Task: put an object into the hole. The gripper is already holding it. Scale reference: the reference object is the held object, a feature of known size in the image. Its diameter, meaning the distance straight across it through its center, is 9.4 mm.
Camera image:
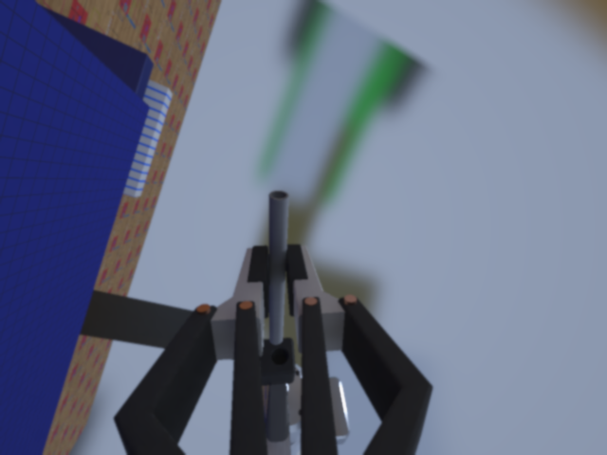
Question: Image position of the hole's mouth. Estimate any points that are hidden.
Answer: x=279, y=355
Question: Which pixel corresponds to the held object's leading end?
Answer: x=276, y=338
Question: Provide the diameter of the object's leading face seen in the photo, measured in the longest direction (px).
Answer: 13
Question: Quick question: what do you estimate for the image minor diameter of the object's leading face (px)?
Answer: 12
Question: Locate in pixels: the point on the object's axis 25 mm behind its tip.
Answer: x=276, y=316
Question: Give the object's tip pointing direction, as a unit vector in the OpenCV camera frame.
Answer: [-0.07, 0.82, 0.57]
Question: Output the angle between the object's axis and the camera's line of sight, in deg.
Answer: 32.8
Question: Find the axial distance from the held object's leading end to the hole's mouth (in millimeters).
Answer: 21.6
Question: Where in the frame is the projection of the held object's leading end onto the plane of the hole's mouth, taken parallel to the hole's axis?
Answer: x=275, y=352
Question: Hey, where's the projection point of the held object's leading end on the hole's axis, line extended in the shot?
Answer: x=280, y=342
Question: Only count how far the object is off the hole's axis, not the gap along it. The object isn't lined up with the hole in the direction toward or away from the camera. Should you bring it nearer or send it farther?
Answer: Nearer
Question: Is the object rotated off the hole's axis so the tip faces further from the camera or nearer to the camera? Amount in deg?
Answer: 6.2° nearer
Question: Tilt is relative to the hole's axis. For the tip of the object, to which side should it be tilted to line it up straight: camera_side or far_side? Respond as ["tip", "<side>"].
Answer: ["tip", "far_side"]
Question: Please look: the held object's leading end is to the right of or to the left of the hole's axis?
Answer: Left
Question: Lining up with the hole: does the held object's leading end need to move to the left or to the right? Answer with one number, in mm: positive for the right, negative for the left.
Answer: +3.0
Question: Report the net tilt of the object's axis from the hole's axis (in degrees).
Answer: 6.2
